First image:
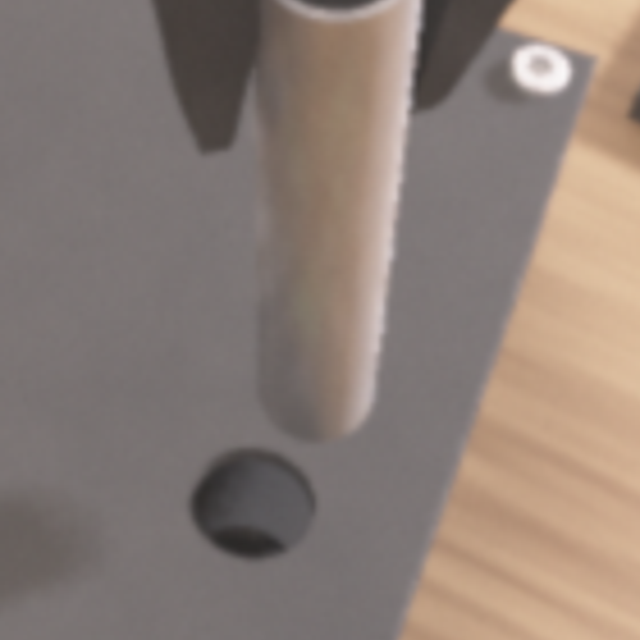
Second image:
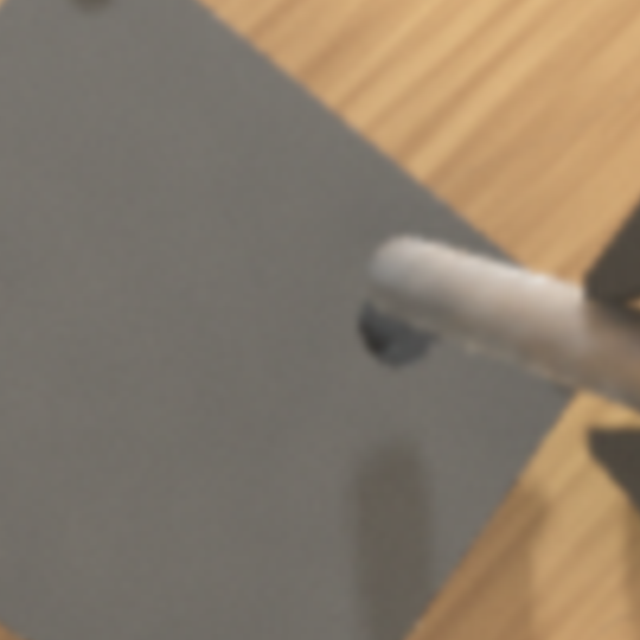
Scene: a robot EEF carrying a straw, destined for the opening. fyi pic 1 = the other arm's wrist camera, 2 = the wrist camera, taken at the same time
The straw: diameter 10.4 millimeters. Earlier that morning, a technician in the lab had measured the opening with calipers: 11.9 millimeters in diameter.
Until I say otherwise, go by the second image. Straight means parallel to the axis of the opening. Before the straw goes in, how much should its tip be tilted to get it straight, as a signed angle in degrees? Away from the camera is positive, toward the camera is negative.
+8°
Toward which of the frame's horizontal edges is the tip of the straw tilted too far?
Toward the top edge
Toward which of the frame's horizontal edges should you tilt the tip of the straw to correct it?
Toward the bottom edge
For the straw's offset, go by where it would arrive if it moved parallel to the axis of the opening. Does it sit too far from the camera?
No.
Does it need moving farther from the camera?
Yes.
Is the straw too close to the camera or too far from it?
Too close
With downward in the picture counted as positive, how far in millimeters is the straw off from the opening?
-5.9 mm
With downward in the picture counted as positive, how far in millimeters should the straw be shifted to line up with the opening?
+5.9 mm
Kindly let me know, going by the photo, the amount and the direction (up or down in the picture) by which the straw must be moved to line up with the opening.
Down, 5.9 mm
